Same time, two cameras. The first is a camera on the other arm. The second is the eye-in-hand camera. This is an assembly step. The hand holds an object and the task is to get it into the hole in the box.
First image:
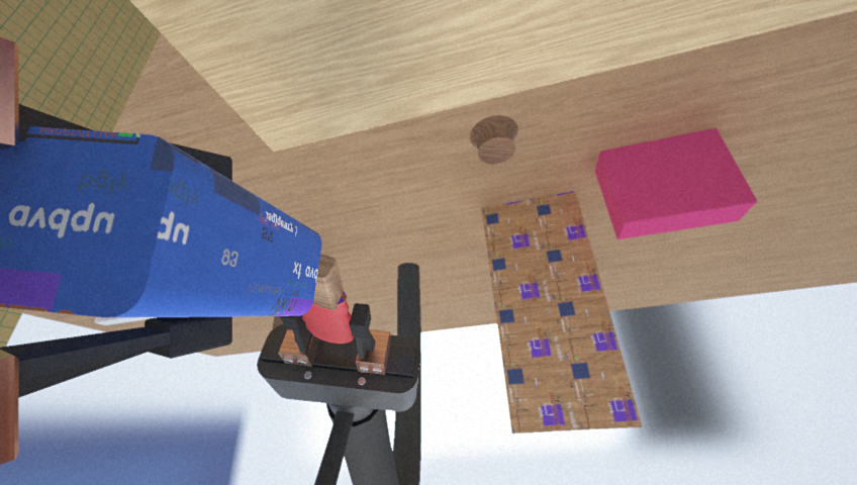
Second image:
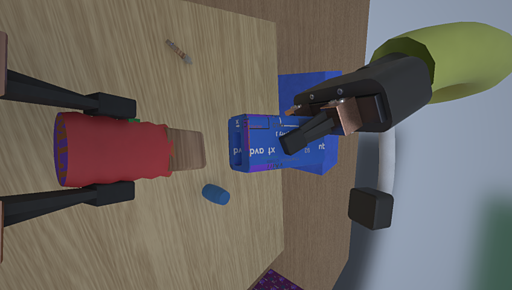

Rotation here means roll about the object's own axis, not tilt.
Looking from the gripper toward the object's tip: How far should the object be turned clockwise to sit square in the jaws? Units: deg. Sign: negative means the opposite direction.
9
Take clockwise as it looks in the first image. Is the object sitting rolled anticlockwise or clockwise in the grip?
clockwise
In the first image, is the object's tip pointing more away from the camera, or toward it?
toward
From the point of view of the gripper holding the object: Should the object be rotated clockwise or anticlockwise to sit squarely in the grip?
clockwise
